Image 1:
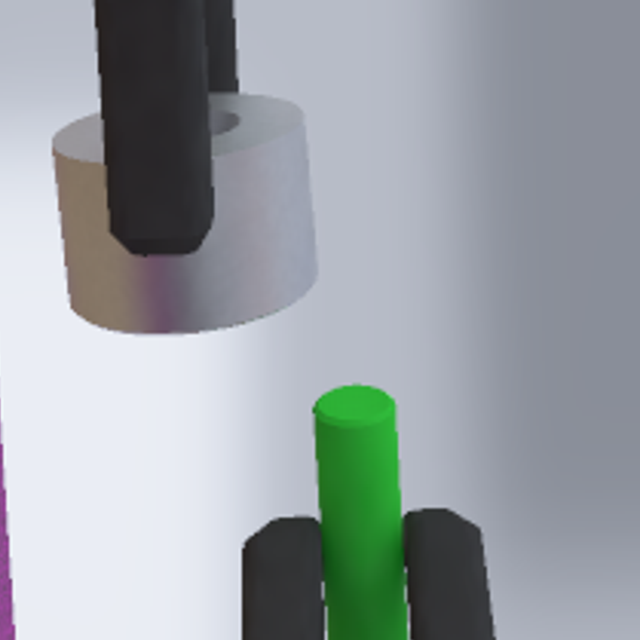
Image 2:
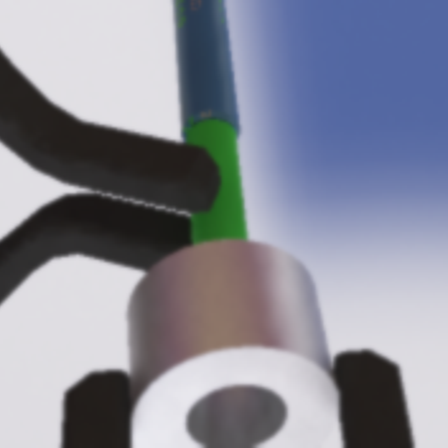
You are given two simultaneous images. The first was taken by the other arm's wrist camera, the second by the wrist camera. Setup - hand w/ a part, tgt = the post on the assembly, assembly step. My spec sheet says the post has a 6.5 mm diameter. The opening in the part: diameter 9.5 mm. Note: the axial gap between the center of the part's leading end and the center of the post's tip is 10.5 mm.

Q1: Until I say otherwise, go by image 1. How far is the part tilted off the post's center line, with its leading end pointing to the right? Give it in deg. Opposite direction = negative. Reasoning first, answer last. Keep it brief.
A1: Leading end at (194, 286)
10 mm back along its center line: (182, 160)
If it were straight, that would be at (185, 161)
The difference has a component of 3.3 px to the left
At about 13.24 px/mm, that's 3.3 / 13.24 = 0.2 mm
Its rear end leans asin(0.2 / 10) = 1° that way, so its leading end points to the right
Answer: +1
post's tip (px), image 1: (354, 401)
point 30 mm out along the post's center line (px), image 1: (332, 28)
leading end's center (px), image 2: (222, 305)
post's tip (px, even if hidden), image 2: (225, 295)
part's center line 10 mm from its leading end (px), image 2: (233, 392)
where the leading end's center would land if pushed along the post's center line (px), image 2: (214, 224)
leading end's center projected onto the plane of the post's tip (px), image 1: (204, 413)
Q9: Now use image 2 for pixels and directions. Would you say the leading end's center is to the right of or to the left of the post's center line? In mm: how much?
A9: left, 0.5 mm
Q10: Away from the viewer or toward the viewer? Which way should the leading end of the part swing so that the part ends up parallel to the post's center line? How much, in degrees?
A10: toward, 2 degrees
